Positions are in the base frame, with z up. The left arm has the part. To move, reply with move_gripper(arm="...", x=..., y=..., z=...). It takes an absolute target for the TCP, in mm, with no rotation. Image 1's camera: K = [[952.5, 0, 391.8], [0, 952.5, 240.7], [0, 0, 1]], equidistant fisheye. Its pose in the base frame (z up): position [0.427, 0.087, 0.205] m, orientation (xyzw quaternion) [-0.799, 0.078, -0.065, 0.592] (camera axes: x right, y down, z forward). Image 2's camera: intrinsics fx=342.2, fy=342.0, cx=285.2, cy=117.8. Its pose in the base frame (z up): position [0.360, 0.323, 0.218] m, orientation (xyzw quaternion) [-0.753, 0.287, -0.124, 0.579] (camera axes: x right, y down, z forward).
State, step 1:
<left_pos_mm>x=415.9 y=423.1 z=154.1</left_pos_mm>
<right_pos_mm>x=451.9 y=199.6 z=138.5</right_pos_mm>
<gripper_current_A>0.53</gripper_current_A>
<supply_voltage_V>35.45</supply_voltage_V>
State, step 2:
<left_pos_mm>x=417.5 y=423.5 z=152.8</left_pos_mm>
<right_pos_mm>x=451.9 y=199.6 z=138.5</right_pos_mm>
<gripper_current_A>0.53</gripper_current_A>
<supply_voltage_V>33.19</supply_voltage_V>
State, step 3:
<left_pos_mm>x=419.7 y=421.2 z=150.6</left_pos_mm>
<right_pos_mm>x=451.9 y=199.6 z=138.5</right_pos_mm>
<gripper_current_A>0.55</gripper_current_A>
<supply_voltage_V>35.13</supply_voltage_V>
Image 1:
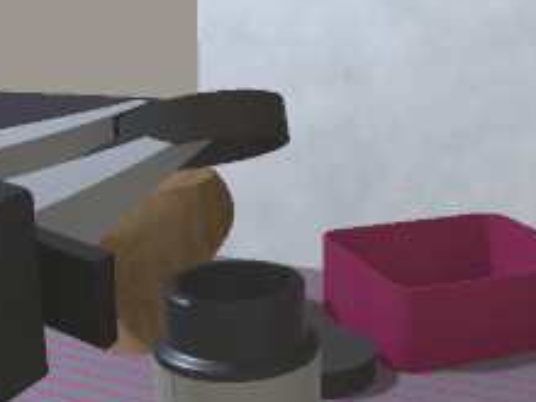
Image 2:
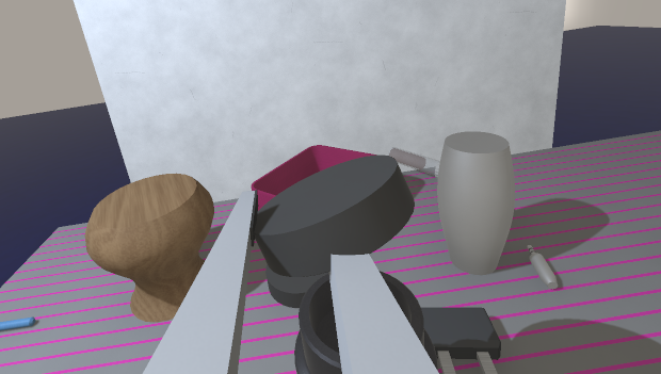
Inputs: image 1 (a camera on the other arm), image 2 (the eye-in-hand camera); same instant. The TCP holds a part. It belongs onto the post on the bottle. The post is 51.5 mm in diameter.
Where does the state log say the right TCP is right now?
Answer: x=451.9 y=199.6 z=138.5

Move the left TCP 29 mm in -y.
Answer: move_gripper(arm="left", x=419.7, y=392.2, z=150.6)

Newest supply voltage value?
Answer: 35.13 V

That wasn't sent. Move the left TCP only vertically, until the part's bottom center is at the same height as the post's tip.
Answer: move_gripper(arm="left", x=419.7, y=421.2, z=104.1)

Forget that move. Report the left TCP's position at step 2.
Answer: x=417.5 y=423.5 z=152.8
